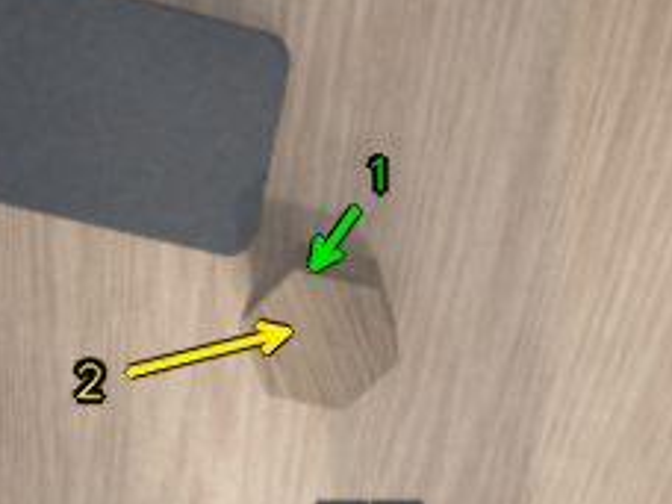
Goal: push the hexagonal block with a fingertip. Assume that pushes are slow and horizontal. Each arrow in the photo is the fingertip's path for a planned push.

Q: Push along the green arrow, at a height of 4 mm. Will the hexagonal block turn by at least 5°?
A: Yes.

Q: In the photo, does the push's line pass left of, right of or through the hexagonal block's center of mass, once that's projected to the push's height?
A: Left of it

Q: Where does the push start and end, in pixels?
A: From (355, 210) to (315, 265)
